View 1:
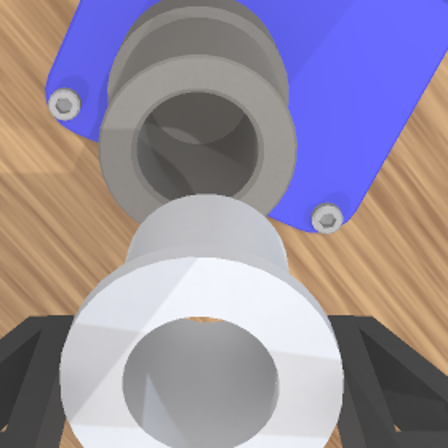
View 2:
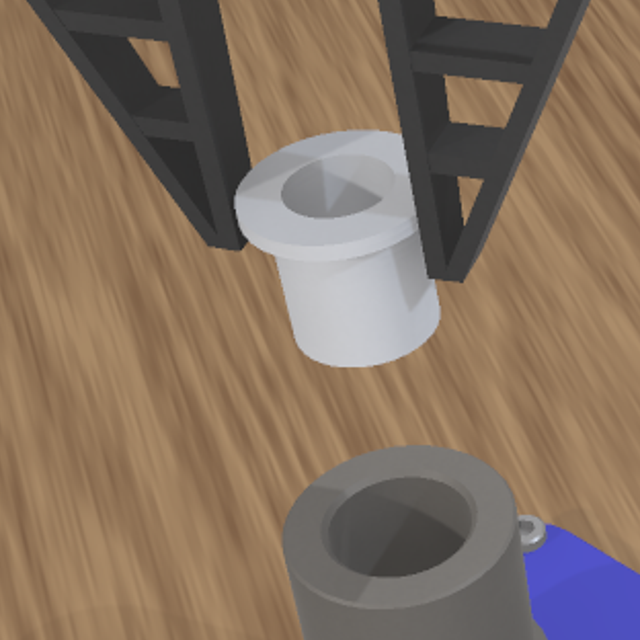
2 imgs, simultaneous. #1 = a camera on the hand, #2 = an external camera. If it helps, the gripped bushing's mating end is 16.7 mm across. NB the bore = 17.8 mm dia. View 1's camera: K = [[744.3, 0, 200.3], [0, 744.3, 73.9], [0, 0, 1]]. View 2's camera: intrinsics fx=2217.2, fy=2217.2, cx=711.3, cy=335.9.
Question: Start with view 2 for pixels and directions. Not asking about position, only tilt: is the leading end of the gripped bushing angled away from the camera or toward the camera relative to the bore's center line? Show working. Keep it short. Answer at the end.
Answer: If it were straight, the gripped bushing would be seen about 52° from end-on
It's seen about 54° from end-on
Its tail end leans 54 - 52 = 2° away from the camera, so its leading end points toward the camera
Answer: toward
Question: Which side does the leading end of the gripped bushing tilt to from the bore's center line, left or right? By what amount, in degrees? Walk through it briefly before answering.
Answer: Leading end at x=367, y=321
10 mm back along its center line: x=352, y=250
If it were straight, that would be at x=354, y=251
The difference has a component of 2.0 px left
At about 9.11 px/mm, that's 2.0 / 9.11 = 0.2 mm
Its tail end leans asin(0.2 / 10) = 1° that way, so its leading end points right
Answer: 1 deg right
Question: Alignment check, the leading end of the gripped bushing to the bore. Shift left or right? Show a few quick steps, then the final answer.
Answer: Leading end at x=367, y=321, bore at x=399, y=521
Gap along the axis ≈ 32.2 mm
Pushed straight in, it lands at x=405, y=525
Its miss has a component of 5.8 px right
Scale that way ≈ 8.22 px/mm
Offset = 5.8 / 8.22 = 0.7 mm
Answer: left
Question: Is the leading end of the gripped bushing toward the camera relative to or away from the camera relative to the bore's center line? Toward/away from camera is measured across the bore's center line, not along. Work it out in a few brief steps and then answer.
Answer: View 2: leading end at x=367, y=321, bore at x=399, y=521
View 1: leading end at x=206, y=269, bore at x=197, y=152
Let g be the gap along the axis, d the offset away from view 2's camera, and s the offset to the right in view 2
s ≈ 0.7 mm
In view 2 it looks 23.0 mm out along the axis: 0.73 g + 0.68 d = 23.0
In view 1 it looks 12.0 mm out along the axis: 0.36 g - 0.81 d - 0.47 s = 12.0
Solving: g = 32.3 mm, d = -0.9 mm
Answer: toward
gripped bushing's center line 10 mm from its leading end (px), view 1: x=203, y=324
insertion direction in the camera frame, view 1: [0.00, -0.26, 0.97]
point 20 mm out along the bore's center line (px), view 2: x=375, y=398
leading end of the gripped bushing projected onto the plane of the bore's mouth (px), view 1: x=205, y=155
